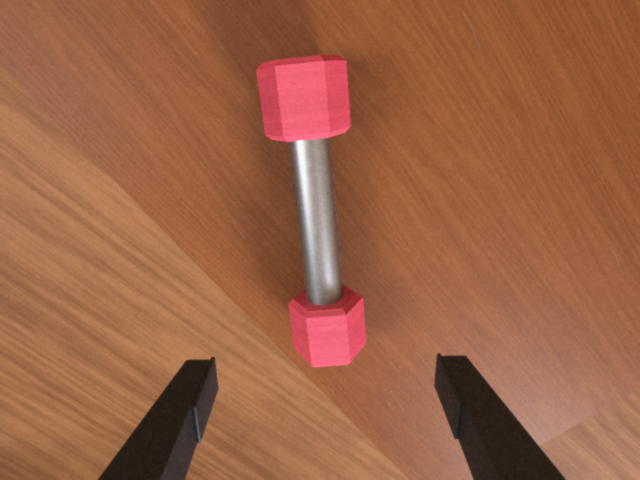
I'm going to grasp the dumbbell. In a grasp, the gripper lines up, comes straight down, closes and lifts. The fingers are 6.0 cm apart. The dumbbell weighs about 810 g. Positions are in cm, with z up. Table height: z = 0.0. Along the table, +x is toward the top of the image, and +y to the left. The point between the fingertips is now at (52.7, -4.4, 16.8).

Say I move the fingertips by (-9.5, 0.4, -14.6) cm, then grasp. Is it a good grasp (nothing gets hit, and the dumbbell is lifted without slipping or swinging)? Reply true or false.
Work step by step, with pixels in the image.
Open fingertips: (271, 355) and (361, 353)
Their height above the table: 2.2 cm
Way in: clear.
The fingers overlap it by 1.9 cm from their tips.
They only catch its edge, so the first finger pushes it aside.
Answer: false

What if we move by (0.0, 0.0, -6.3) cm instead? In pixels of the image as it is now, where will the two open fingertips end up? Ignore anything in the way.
(251, 277) and (396, 274)

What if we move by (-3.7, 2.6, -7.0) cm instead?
(201, 345) and (332, 343)
